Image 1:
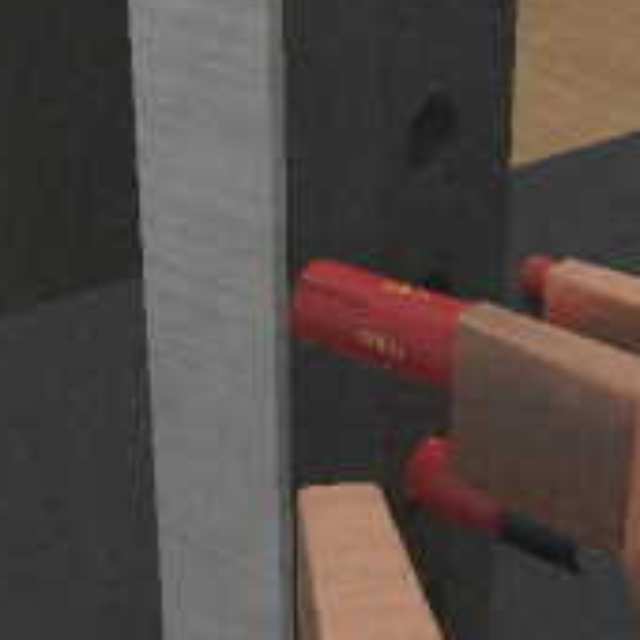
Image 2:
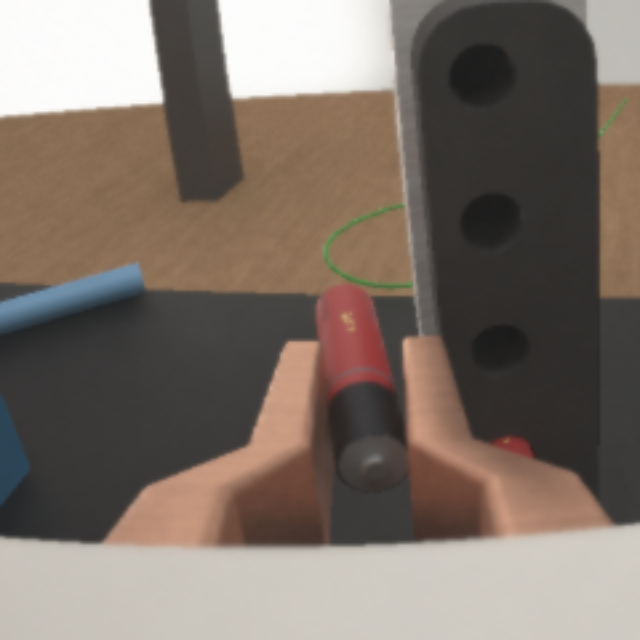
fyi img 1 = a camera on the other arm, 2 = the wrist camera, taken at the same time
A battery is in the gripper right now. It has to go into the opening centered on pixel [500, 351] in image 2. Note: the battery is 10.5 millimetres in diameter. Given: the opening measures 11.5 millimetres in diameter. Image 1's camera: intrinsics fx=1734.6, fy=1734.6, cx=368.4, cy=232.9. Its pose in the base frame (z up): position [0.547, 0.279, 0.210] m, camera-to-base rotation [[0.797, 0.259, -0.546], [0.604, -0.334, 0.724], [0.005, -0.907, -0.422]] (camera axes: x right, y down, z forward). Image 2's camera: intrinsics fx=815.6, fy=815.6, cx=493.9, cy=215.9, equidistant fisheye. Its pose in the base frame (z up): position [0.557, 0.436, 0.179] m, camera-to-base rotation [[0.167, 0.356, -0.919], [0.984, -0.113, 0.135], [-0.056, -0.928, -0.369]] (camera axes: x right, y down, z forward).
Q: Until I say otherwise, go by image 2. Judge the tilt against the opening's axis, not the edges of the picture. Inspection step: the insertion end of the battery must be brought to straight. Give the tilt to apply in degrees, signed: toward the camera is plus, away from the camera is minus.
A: -2°
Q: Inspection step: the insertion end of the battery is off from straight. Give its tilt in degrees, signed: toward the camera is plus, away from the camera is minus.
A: 2°
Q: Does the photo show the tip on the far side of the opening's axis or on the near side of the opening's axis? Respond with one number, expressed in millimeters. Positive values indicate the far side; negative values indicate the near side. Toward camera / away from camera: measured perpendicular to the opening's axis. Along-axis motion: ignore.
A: -15
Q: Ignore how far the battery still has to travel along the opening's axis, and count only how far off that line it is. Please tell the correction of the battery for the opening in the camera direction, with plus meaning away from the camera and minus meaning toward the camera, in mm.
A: +15 mm
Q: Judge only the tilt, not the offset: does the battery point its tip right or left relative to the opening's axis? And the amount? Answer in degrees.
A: 5° left
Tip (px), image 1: [310, 299]
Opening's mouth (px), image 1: [429, 311]
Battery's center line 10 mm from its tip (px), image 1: [379, 321]
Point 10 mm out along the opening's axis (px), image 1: [490, 332]
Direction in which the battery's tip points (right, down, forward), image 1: [-0.84, -0.25, 0.48]
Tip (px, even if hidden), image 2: [344, 309]
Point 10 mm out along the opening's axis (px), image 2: [510, 379]
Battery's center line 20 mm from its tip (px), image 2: [355, 369]
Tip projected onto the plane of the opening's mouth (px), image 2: [344, 306]
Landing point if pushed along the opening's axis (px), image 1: [302, 296]
